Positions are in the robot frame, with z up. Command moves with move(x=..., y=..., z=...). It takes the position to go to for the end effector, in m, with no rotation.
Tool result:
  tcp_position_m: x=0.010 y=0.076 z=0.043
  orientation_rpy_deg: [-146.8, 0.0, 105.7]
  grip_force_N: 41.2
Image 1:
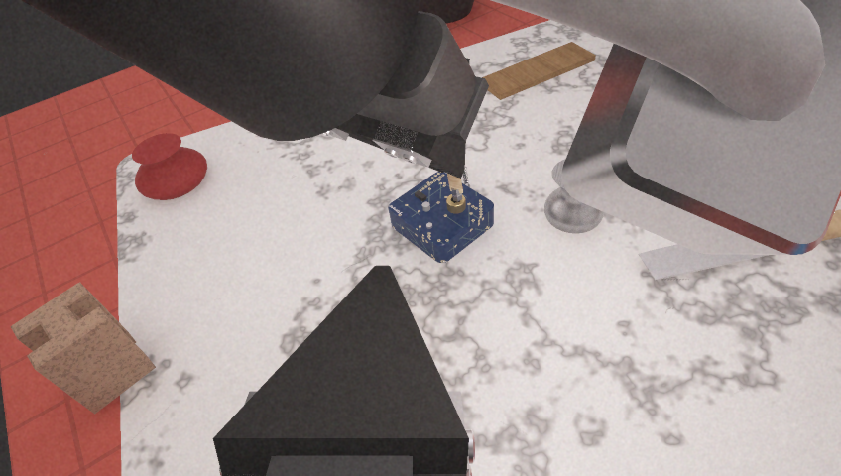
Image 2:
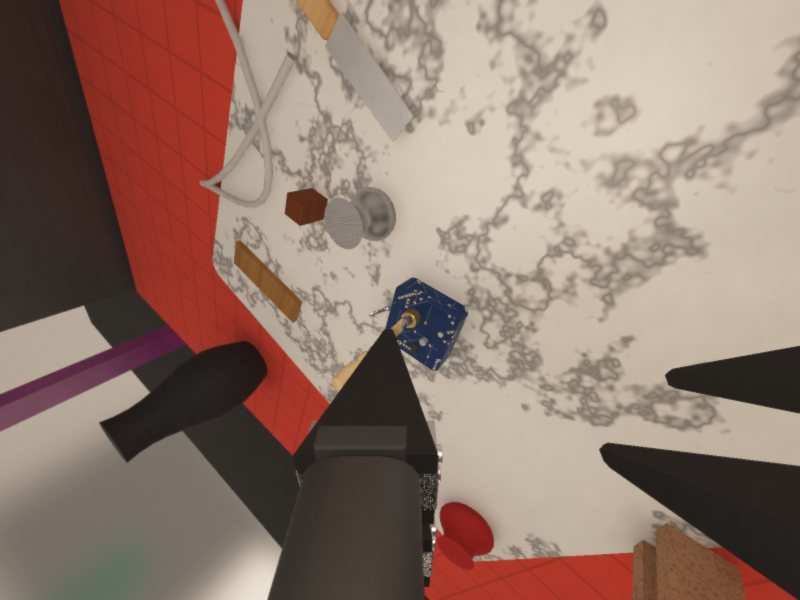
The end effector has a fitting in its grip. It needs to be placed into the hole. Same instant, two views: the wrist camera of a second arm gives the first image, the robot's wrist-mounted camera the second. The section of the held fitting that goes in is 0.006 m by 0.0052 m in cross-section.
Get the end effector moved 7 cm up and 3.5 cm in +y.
move(x=0.010, y=0.111, z=0.113)
